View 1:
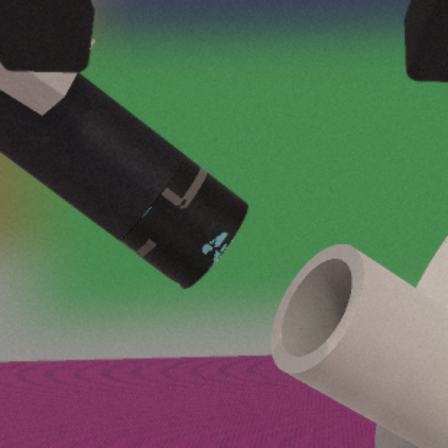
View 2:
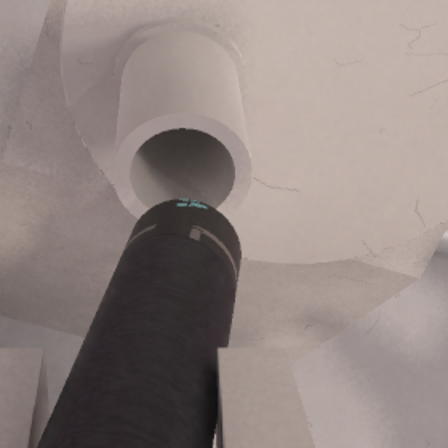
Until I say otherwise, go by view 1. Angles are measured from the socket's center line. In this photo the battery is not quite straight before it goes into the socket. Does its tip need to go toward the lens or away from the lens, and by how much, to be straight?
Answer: Away from the lens, 13°
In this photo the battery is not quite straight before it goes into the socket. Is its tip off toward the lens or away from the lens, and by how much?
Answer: Toward the lens, 13°
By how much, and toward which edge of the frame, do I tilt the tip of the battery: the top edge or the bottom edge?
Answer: 6° toward the top edge
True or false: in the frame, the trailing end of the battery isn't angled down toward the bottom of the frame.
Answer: True
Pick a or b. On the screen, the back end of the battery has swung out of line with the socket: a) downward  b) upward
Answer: b
